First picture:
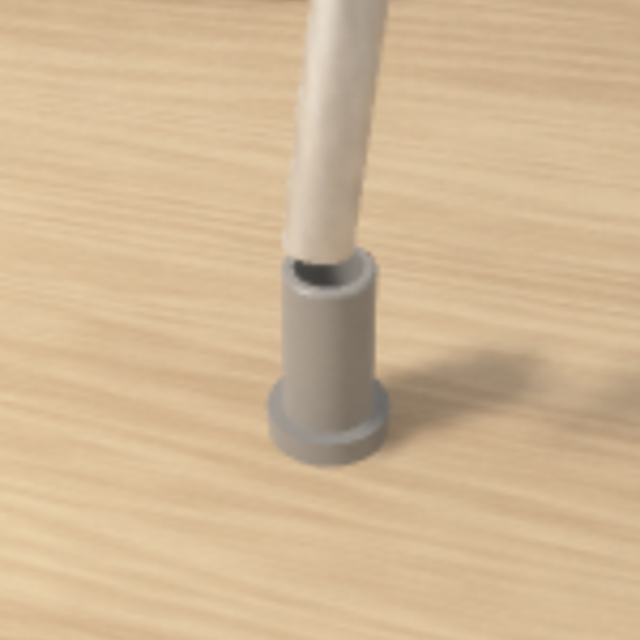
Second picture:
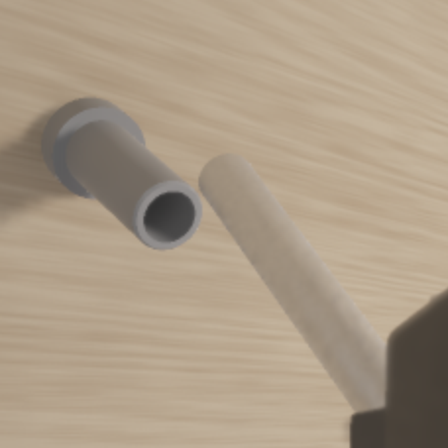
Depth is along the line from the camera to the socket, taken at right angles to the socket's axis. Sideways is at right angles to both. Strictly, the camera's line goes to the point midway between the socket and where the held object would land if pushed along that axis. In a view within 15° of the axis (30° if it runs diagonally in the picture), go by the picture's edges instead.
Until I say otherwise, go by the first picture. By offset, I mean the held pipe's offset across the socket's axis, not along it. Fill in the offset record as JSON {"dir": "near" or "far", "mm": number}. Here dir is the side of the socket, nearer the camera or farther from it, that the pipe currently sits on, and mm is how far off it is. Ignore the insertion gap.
{"dir": "near", "mm": 11}
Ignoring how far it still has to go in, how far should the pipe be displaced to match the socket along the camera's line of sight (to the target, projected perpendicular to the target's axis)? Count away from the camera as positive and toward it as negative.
+11 mm
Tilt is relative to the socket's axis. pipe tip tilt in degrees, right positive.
-6
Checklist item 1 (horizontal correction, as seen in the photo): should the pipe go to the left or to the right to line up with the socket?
Right
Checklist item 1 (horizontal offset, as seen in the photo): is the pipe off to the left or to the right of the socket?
Left
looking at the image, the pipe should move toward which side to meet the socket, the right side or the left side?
the right side
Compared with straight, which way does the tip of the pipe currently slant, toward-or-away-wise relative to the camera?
Toward the camera
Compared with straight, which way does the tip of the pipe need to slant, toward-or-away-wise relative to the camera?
Away from the camera
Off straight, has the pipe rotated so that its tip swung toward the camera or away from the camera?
Toward the camera
